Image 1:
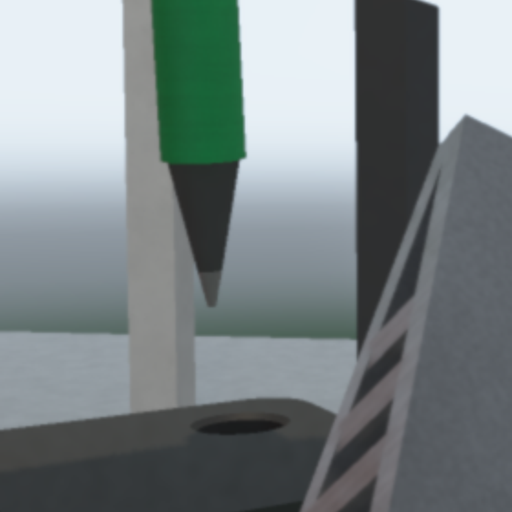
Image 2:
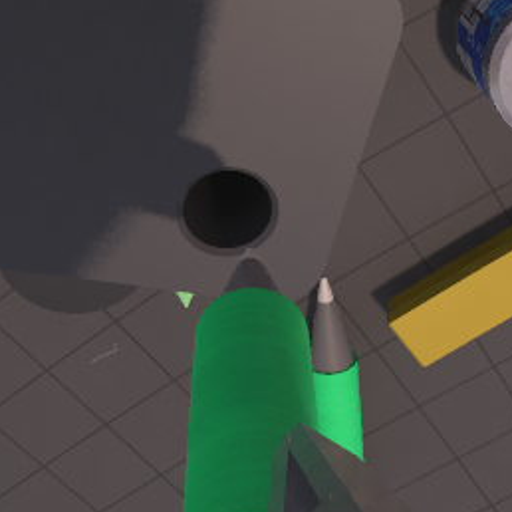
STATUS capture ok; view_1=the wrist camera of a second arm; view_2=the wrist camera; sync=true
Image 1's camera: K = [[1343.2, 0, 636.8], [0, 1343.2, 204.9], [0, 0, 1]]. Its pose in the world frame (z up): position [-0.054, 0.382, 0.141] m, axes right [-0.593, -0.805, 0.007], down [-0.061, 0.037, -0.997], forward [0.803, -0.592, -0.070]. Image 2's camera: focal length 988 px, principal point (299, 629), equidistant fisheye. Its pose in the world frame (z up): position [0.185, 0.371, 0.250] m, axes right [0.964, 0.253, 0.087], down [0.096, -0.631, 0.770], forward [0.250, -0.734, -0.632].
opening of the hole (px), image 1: (240, 423)
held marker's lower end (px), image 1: (211, 306)
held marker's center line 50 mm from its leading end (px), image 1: (198, 55)
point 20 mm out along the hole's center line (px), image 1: (239, 325)
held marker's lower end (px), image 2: (250, 252)
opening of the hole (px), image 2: (227, 212)
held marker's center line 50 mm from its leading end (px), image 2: (253, 416)
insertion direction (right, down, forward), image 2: [-0.09, -0.77, 0.63]
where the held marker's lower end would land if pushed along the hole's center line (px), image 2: (244, 192)
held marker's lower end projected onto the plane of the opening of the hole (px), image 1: (213, 424)
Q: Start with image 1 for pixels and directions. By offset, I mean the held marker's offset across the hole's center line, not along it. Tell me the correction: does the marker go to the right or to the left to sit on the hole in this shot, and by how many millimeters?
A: To the right, 5 millimeters
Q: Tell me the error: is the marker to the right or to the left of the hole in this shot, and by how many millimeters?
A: To the left, 5 millimeters
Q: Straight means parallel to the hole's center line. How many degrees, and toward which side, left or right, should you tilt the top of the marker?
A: 2 degrees, right
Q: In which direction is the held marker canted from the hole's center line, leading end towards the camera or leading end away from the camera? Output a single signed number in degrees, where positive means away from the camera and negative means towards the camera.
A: +4
